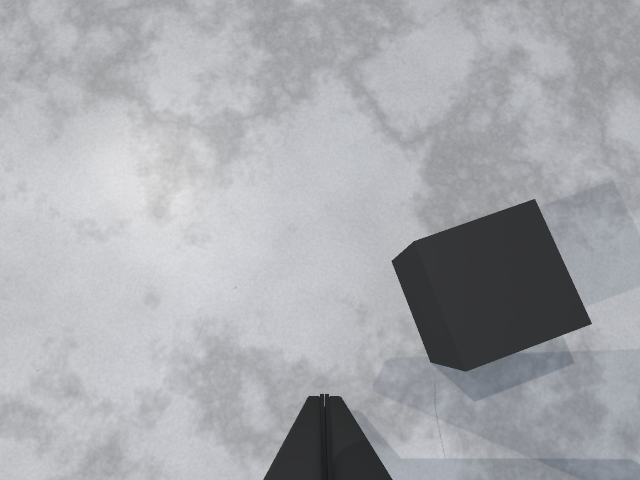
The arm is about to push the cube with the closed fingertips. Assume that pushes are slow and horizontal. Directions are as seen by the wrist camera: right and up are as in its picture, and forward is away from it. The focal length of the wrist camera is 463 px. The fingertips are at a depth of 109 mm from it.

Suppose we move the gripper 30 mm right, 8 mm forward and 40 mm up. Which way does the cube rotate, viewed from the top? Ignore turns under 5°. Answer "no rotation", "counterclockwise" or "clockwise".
clockwise
